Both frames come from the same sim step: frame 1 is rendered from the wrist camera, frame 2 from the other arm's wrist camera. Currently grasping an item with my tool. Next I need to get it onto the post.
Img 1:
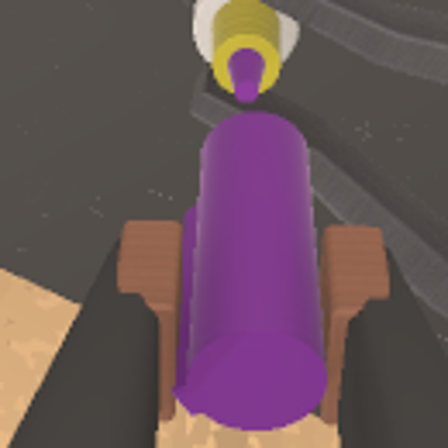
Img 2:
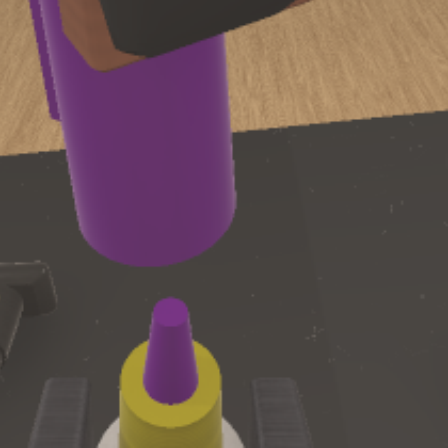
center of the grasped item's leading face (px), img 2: (156, 205)
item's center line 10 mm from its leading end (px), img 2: (147, 128)

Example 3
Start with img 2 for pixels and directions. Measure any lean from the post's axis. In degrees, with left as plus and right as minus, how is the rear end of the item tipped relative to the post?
+5°

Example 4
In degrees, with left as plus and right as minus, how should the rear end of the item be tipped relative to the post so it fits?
-5°

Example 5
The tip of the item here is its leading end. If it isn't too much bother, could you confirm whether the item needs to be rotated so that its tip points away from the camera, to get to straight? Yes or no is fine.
No

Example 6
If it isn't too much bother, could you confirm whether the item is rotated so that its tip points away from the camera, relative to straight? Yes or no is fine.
Yes
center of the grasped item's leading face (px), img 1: (255, 155)
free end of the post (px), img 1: (246, 91)
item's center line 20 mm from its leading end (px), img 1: (255, 238)
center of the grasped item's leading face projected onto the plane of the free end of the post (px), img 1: (254, 104)
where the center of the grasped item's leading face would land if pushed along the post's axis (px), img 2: (157, 328)
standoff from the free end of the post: 17.5 mm
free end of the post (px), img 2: (170, 312)
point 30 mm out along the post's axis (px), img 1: (247, 184)

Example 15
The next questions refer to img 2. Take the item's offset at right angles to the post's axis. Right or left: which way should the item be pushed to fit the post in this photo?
It should be pushed to the right.
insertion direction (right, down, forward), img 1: [-0.03, -0.39, 0.92]

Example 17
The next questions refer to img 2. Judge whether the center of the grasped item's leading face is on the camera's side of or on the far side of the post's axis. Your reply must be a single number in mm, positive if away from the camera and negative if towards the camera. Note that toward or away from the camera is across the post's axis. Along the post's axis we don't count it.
-2.3

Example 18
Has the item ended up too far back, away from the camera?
No
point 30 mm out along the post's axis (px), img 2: (170, 92)

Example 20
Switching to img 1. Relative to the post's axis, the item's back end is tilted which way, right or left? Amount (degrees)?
0 degrees
